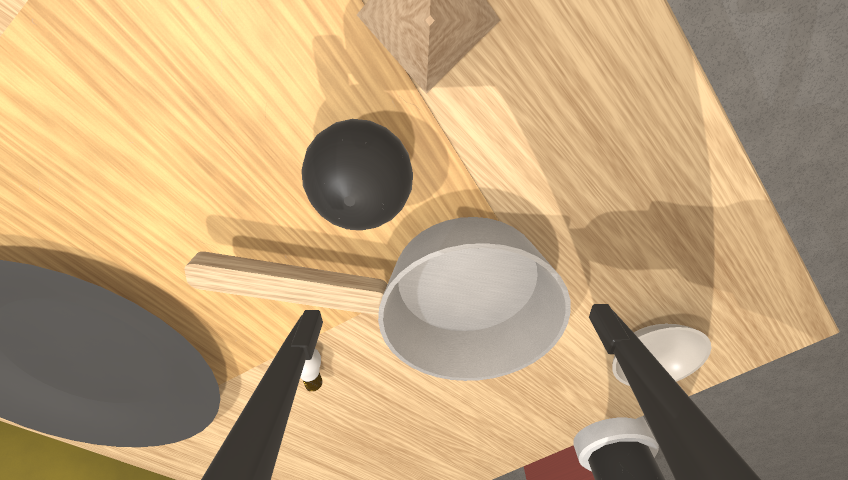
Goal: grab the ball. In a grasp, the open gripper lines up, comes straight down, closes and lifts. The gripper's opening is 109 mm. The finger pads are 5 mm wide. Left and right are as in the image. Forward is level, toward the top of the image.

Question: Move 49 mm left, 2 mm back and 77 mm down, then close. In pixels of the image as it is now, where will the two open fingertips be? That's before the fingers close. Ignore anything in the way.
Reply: (269, 223) and (454, 219)

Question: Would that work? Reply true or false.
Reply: false
